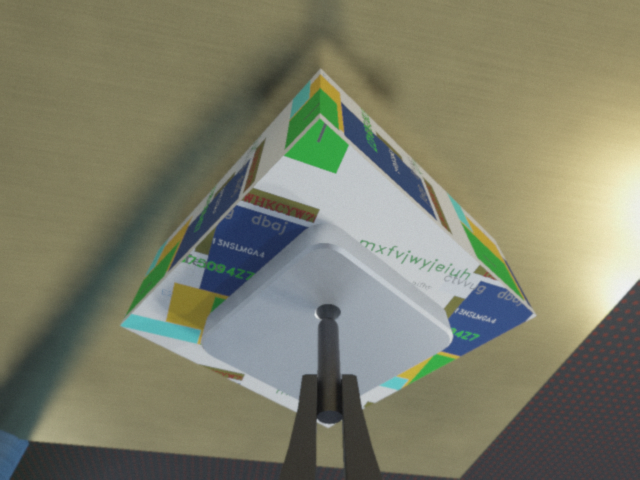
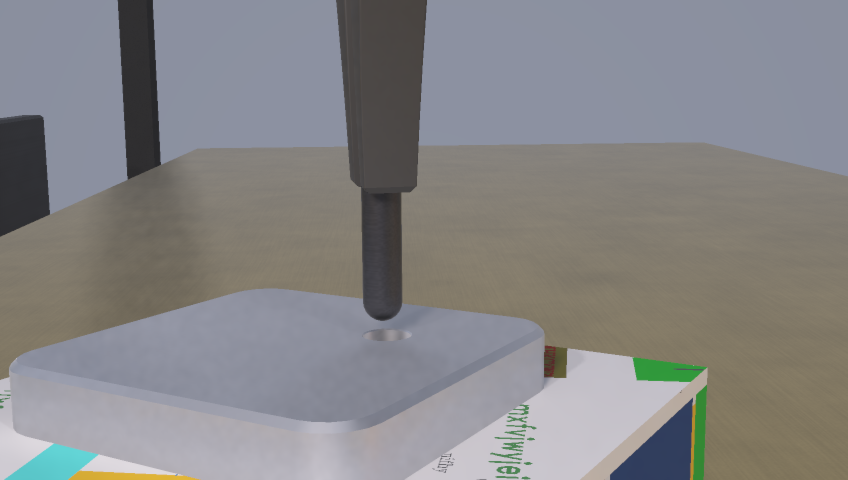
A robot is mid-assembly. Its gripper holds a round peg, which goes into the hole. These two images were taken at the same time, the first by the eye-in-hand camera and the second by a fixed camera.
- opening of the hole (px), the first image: (327, 312)
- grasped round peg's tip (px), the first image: (328, 320)
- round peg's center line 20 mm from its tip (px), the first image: (328, 368)
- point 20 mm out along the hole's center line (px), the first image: (328, 359)
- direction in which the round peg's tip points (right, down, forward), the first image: [0.00, -0.61, 0.79]
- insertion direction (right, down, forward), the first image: [0.00, -0.61, 0.79]
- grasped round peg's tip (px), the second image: (382, 320)
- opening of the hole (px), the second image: (386, 334)
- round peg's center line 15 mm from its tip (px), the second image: (381, 241)
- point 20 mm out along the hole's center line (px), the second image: (385, 229)
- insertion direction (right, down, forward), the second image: [0.01, 0.99, 0.16]
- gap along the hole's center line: 2.9 mm
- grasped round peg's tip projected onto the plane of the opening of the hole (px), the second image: (383, 334)
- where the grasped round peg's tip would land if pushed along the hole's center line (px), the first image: (327, 314)
